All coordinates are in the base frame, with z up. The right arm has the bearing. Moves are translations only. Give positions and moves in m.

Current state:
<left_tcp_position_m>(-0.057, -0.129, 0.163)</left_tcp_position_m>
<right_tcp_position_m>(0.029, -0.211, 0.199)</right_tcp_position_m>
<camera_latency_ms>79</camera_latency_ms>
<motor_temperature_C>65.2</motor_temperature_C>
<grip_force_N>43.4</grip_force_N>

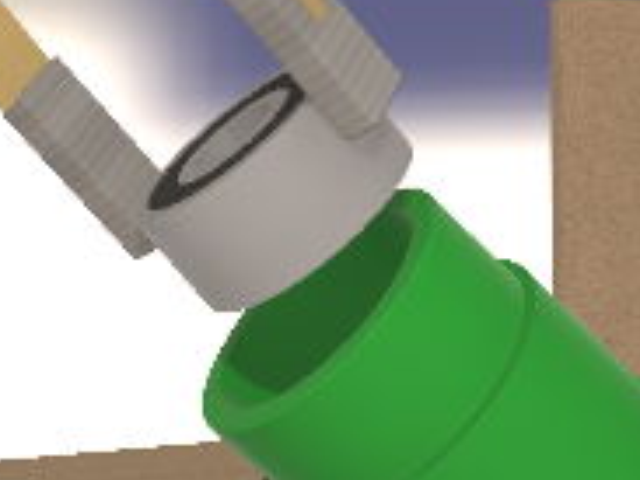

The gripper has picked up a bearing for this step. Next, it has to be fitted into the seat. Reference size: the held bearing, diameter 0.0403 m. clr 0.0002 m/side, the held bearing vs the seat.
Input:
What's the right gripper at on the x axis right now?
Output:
0.029 m
